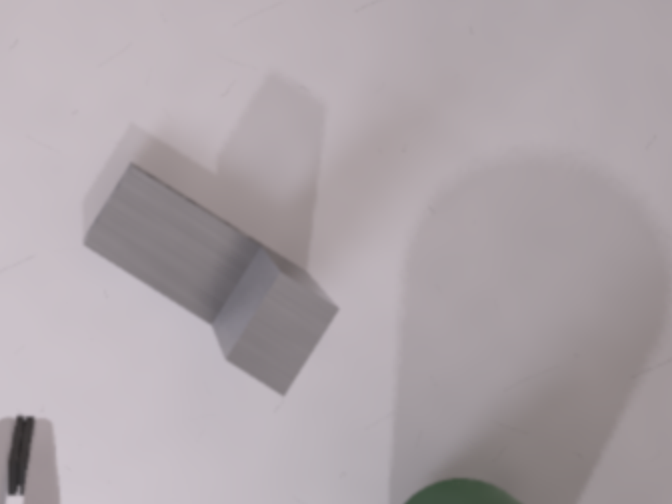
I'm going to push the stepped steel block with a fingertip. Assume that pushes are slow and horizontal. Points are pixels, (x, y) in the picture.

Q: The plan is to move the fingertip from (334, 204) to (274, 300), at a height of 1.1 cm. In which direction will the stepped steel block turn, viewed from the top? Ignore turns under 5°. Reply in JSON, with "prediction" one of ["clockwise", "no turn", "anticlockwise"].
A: {"prediction": "clockwise"}
